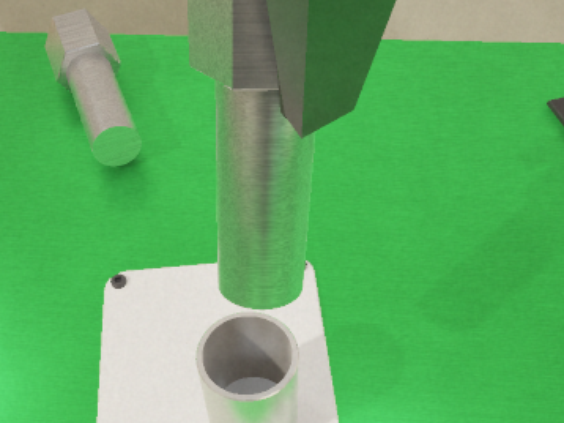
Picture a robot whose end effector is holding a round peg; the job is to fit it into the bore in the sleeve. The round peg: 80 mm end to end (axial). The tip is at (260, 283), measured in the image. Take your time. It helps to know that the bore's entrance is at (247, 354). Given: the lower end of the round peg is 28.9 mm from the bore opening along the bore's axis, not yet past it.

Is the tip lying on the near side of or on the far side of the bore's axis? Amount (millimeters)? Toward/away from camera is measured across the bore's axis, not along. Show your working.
Tip at (260, 283), bore at (247, 354)
Gap along the axis ≈ 28.9 mm
Pushed straight in, it lands at (263, 345)
Its miss has a component of 7.3 px to the far side
Scale that way ≈ 3.16 px/mm
Offset = 7.3 / 3.16 = 2.3 mm
=> far side, 2.3 mm
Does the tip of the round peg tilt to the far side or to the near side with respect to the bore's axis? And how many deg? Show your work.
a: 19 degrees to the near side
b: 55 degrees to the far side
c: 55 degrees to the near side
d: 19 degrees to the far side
If it were straight, the round peg would be seen about 36° from end-on
It's seen about 55° from end-on
Its back end leans 55 - 36 = 19° to the far side, so its tip points to the near side
=> a
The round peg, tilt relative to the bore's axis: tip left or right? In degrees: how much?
left, 5 degrees
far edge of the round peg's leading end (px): (257, 260)
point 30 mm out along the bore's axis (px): (240, 290)
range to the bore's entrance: 18.5 cm
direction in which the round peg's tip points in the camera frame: [-0.01, 0.80, 0.60]
